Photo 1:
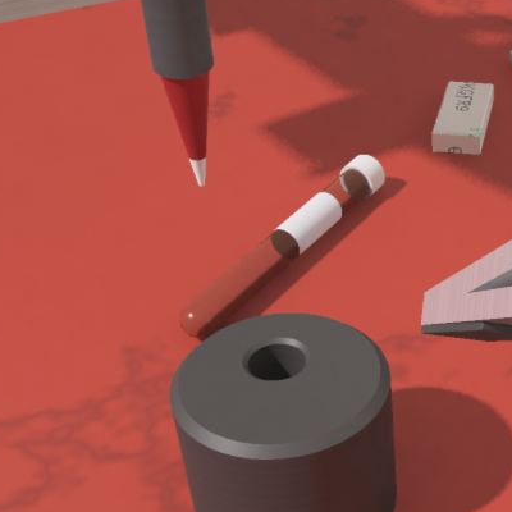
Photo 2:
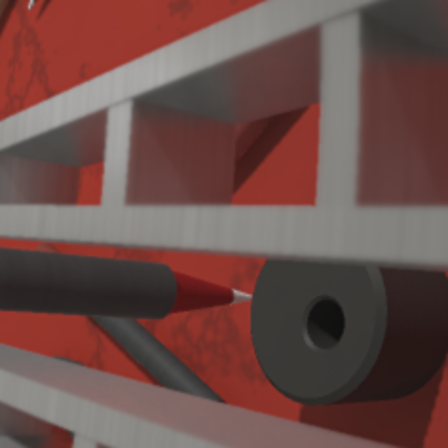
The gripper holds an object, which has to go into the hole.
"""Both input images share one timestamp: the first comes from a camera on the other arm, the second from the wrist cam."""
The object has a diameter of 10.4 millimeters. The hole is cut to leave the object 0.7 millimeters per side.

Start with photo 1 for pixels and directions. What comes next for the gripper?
Shift the object 8.9 mm to the right and 6.9 mm nearer to the camera. Then push it straight in.
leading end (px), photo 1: (201, 184)
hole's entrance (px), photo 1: (276, 358)
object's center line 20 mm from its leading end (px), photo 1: (186, 86)
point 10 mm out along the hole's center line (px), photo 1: (270, 319)
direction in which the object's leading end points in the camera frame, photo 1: [-0.03, 0.74, 0.67]
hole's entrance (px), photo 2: (323, 324)
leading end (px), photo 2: (250, 297)
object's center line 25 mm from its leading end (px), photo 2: (154, 291)
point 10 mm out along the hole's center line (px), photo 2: (297, 323)
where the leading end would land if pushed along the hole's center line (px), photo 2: (357, 304)
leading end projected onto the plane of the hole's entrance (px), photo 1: (229, 344)
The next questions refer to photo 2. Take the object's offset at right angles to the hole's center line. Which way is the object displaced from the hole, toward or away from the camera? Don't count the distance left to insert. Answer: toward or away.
toward
